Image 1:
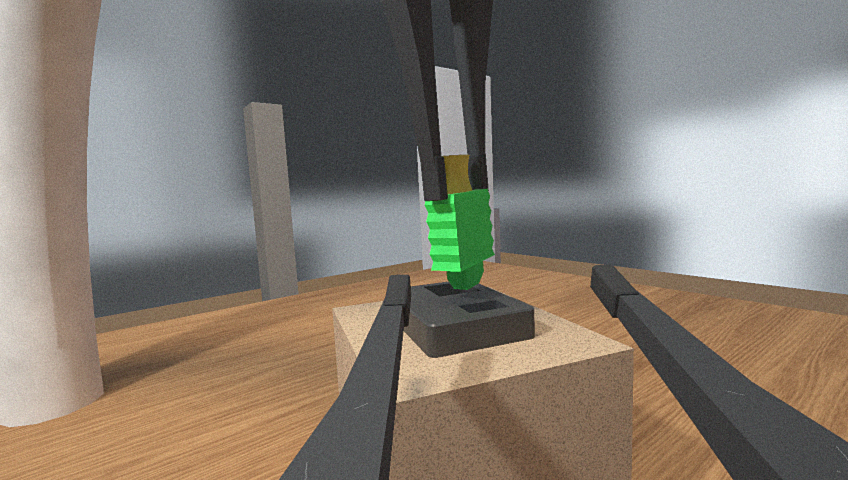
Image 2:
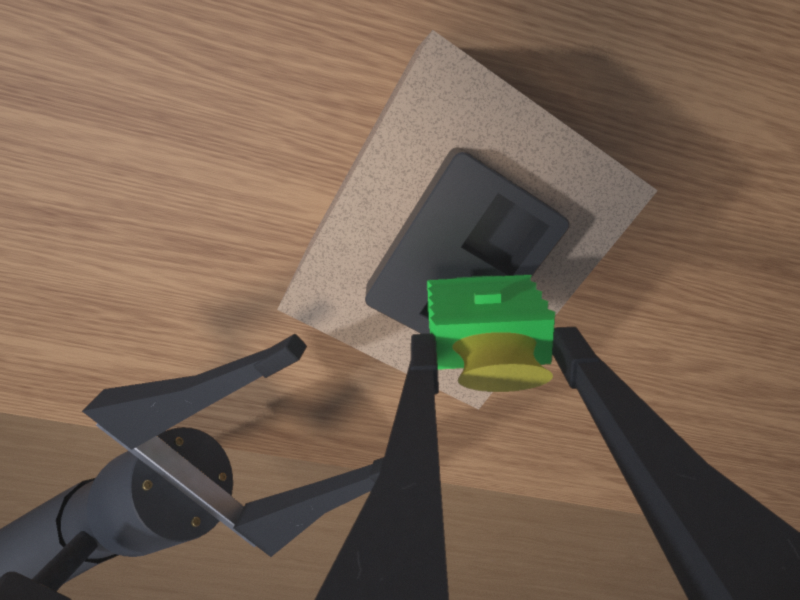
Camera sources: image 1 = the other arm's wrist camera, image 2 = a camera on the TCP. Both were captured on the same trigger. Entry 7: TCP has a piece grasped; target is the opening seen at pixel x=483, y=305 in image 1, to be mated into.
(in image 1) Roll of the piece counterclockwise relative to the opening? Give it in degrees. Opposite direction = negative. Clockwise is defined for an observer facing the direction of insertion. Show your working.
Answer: Across its leading end, its midline runs from (460, 285) to (473, 286)
Matched to the opening, that would run from (463, 284) to (470, 287)
So it's rolled about 35° counterclockwise
=> 35

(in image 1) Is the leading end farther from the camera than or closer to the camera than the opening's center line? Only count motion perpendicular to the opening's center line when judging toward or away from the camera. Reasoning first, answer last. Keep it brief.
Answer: Image 1: leading end at (466, 285), opening at (483, 305)
Image 2: leading end at (475, 285), opening at (450, 312)
Let g be the gap along the axis, d the offset away from image 1's camera, and s the offset to the right in image 1
s ≈ -8.7 mm
In image 1 it looks 11.0 mm out along the axis: 0.96 g + 0.28 d + 0.01 s = 11.0
In image 2 it looks 13.1 mm across the axis (right is positive): 0.96 d + 0.28 s = 13.1
Solving: g = 6.8 mm, d = 16.2 mm
=> Farther

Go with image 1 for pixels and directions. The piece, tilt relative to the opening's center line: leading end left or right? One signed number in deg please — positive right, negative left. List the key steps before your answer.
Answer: Leading end at (466, 285)
50 mm back along its center line: (458, 197)
If it were straight, that would be at (463, 197)
The difference has a component of 4.8 px left
At about 1.83 px/mm, that's 4.8 / 1.83 = 2.6 mm
Its tail end leans asin(2.6 / 50) = 3° that way, so its leading end points right
=> 3

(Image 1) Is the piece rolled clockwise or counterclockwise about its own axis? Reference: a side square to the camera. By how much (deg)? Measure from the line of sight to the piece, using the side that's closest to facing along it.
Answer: Clockwise, 30°

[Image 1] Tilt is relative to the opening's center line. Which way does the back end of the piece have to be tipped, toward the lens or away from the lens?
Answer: Away from the lens

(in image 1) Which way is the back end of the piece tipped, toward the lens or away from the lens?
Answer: Toward the lens
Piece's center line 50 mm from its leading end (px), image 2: (492, 341)
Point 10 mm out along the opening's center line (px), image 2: (453, 322)
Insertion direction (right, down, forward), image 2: [-0.03, -0.41, 0.91]
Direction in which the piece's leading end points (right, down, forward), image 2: [0.02, -0.39, 0.92]
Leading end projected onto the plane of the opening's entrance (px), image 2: (472, 279)
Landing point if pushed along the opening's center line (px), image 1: (467, 297)

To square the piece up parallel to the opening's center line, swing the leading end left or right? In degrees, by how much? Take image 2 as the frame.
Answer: Left, 2°

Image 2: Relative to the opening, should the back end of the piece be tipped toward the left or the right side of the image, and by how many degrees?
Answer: Toward the right side, 2 degrees
